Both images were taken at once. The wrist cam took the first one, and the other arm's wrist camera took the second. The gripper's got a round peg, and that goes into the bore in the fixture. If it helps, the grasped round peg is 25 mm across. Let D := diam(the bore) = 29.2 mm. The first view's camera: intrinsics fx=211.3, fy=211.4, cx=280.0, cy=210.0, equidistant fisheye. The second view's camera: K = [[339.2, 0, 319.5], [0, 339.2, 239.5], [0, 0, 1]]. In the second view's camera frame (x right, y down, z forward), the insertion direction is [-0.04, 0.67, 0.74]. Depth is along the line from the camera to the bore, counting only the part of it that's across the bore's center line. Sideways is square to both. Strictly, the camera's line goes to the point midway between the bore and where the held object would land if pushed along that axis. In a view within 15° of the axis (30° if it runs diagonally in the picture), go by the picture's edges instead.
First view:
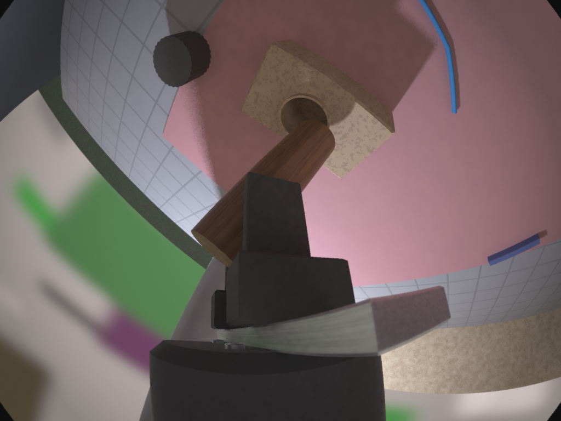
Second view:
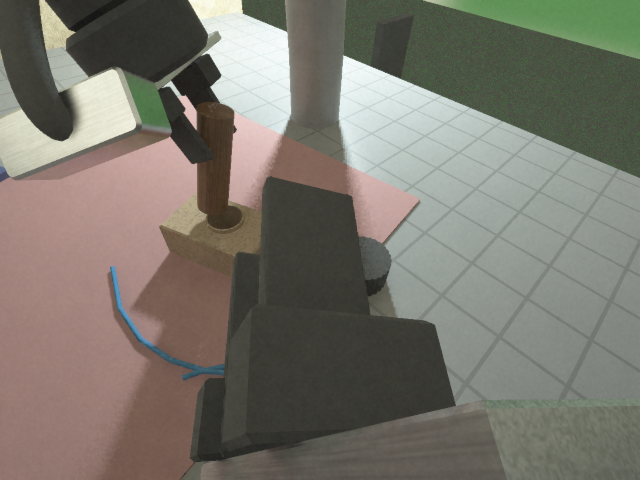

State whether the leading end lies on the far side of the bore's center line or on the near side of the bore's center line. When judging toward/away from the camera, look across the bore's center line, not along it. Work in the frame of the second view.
Far side
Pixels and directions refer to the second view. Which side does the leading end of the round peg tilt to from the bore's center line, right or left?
Left
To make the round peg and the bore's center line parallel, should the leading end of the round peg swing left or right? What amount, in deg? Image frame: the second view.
Right, 12 deg
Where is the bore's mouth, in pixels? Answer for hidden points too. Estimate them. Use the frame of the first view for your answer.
(303, 119)
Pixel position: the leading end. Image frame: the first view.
(315, 138)
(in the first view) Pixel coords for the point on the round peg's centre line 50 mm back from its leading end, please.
(265, 194)
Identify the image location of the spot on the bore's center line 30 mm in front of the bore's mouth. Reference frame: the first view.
(285, 144)
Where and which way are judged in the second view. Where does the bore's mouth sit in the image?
(224, 216)
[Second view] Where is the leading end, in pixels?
(212, 205)
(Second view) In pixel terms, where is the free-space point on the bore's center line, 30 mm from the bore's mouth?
(218, 189)
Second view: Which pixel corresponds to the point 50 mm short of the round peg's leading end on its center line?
(214, 153)
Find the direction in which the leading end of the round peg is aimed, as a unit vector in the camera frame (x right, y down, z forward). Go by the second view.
[-0.23, 0.70, 0.67]
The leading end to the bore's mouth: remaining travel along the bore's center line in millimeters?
7 mm
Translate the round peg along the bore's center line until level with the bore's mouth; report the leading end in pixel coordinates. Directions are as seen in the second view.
(214, 211)
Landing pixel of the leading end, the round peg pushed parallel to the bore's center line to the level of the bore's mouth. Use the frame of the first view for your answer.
(318, 133)
